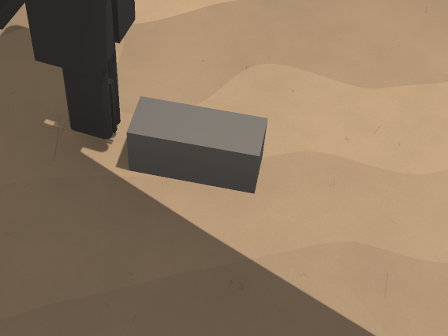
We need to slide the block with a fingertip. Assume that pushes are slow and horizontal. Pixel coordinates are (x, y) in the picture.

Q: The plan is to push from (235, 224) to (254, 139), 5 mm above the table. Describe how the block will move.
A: It slides, and turns counterclockwise by about 50° (seen from above).
